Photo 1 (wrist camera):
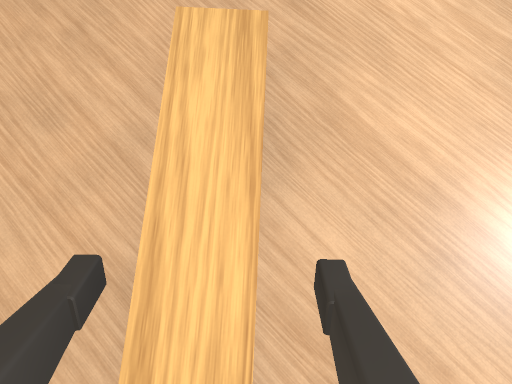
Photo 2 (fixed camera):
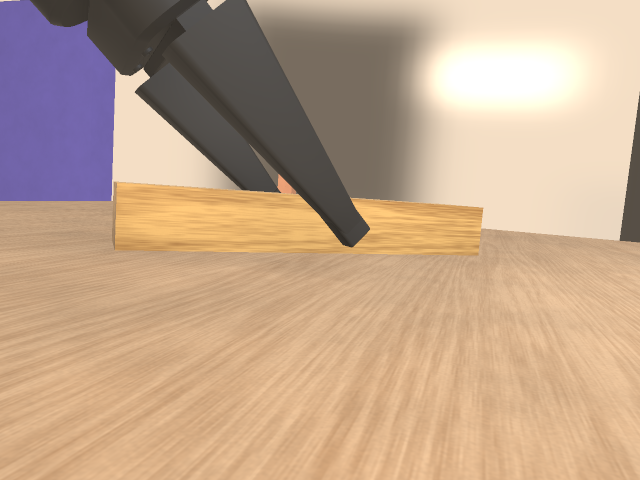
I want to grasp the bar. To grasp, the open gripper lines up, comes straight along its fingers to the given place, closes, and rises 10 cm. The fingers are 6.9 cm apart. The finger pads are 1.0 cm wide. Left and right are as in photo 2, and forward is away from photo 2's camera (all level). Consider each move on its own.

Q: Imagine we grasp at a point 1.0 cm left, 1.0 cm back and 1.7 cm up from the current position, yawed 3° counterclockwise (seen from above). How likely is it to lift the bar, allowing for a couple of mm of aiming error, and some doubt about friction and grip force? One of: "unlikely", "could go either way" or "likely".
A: could go either way

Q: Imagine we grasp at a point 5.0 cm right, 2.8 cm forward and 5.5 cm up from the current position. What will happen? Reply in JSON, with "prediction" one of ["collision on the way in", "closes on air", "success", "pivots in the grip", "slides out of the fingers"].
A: {"prediction": "closes on air"}

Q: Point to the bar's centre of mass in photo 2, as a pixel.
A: [314, 222]

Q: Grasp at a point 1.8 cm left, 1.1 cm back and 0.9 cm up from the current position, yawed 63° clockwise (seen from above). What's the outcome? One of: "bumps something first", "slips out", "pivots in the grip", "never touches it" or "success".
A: bumps something first

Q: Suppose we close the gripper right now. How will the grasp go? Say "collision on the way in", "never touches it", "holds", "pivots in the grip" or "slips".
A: holds

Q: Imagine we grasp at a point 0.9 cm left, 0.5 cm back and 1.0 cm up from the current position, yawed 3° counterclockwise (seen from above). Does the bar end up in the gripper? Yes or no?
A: Yes
